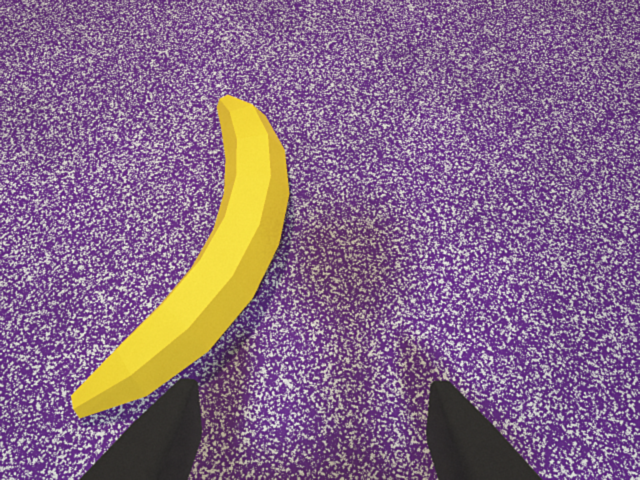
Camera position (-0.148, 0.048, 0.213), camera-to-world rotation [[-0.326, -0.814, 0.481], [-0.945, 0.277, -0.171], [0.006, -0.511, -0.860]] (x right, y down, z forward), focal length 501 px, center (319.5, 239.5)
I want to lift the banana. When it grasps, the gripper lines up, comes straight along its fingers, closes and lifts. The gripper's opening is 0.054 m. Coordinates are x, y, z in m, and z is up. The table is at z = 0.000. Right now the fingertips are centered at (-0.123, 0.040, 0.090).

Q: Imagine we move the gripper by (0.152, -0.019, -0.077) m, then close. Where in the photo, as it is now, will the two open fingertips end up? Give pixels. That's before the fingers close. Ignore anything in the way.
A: (205, 143) and (308, 144)

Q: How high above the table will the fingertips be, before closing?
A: 0.014 m

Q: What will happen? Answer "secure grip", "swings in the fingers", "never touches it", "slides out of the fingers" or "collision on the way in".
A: secure grip

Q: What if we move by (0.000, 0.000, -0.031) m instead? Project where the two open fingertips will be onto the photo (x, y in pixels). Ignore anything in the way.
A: (221, 431) and (407, 432)
